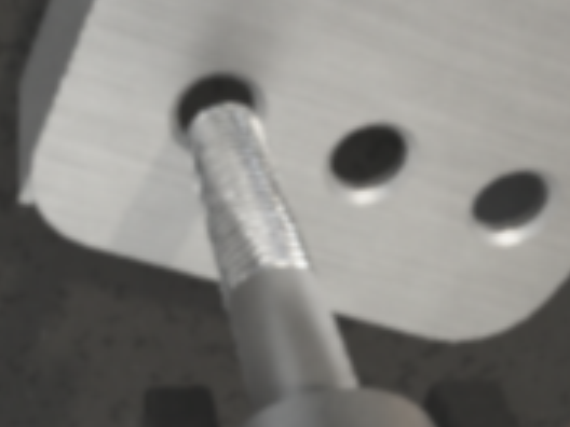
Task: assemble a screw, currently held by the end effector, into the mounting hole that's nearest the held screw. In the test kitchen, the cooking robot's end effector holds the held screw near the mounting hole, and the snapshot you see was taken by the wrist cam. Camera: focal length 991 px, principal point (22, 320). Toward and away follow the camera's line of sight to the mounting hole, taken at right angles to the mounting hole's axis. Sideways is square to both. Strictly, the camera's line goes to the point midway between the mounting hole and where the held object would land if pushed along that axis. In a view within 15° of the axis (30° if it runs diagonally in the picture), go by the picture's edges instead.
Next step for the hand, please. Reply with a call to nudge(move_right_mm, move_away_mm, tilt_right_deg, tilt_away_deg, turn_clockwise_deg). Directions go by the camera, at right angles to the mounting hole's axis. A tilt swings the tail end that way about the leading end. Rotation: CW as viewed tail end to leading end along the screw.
nudge(0.0, 0.0, 0, 0, 0)

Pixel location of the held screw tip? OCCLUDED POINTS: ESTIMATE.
(223, 136)

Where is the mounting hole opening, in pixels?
(217, 116)

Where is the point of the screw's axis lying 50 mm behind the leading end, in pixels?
(271, 292)

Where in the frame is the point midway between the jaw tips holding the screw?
(312, 415)

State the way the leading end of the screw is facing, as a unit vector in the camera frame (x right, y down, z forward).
[-0.01, -0.66, 0.75]

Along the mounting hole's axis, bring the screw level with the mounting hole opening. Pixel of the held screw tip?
(217, 116)

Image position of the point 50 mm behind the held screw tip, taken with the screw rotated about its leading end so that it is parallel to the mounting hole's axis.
(270, 291)
